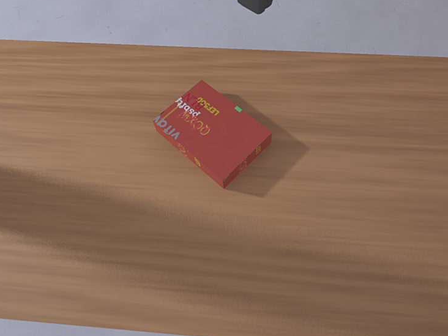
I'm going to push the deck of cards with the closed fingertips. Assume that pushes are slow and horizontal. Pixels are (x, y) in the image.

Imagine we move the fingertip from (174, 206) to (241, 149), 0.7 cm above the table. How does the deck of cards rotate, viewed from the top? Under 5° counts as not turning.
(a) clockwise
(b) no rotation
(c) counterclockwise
c
